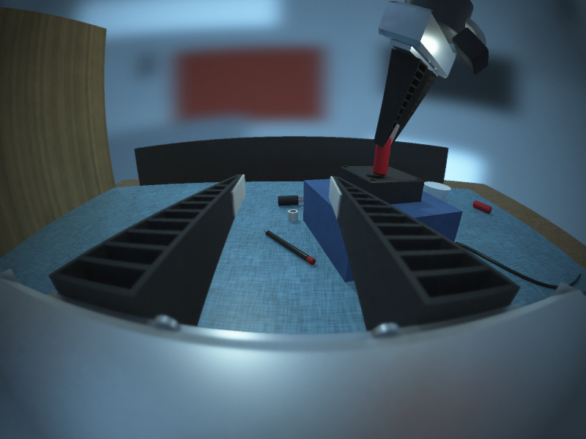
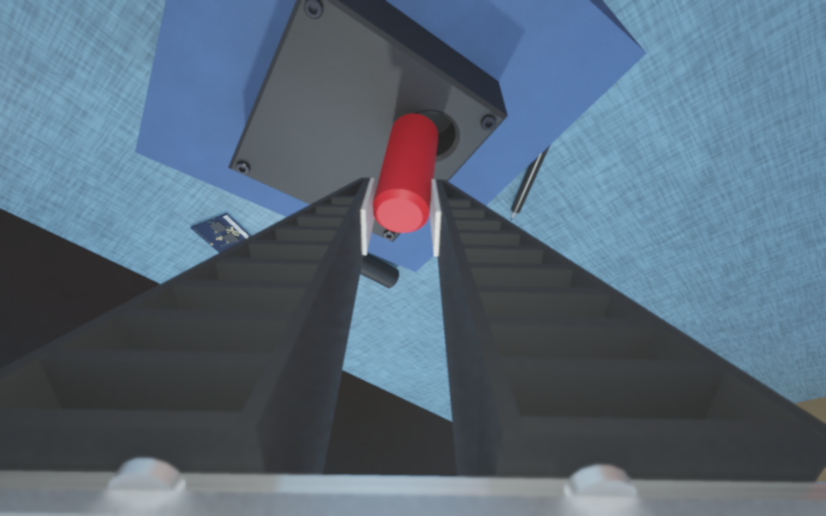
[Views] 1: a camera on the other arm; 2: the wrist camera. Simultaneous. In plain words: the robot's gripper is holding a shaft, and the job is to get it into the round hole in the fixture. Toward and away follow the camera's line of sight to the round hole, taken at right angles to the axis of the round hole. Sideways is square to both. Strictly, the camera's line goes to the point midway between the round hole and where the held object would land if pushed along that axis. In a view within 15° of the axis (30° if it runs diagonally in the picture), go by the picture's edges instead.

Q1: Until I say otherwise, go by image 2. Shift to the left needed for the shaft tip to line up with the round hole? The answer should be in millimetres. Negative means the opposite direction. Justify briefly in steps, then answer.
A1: Tip at (414, 132), round hole at (429, 137)
Gap along the axis ≈ 1.8 mm
Pushed straight in, it lands at (414, 130)
Its miss has a component of 14.3 px to the left
Scale that way ≈ 2.52 px/mm
Offset = 14.3 / 2.52 = 5.7 mm
Answer: -5.7
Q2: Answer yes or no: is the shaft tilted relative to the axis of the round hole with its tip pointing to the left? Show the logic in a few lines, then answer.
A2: Tip at (414, 132)
30 mm back along its center line: (406, 180)
If it were straight, that would be at (414, 181)
The difference has a component of 8.2 px to the left
At about 2.9 px/mm, that's 8.2 / 2.9 = 2.8 mm
Its tail end leans asin(2.8 / 30) = 5° that way, so its tip points to the right
Answer: no
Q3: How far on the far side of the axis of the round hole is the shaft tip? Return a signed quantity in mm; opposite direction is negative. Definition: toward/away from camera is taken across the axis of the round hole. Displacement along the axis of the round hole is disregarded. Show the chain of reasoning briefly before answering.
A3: Image 2: tip at (414, 132), round hole at (429, 137)
Image 1: tip at (379, 174), round hole at (375, 176)
Let g be the gap along the axis, d the offset away from image 2's camera, and s the offset to the right in image 2
s ≈ -5.7 mm
In image 2 it looks -2.1 mm out along the axis: 0.54 g + 0.84 d + 0.02 s = -2.1
In image 1 it looks 2.7 mm out along the axis: 0.98 g + 0.08 d - 0.2 s = 2.7
Solving: g = 1.9 mm, d = -3.6 mm
Answer: -3.6
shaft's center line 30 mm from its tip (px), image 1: (382, 150)
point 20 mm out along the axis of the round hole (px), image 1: (376, 160)
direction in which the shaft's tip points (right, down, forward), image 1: [-0.07, 0.93, 0.35]
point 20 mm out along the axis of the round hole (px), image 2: (430, 168)
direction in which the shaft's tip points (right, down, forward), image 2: [0.10, -0.74, 0.67]
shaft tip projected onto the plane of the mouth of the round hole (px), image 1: (379, 175)
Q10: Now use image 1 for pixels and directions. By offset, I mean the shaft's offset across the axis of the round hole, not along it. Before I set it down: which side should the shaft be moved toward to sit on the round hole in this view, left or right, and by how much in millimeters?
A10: Left, 5.3 millimeters
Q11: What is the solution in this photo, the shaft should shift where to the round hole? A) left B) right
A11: A
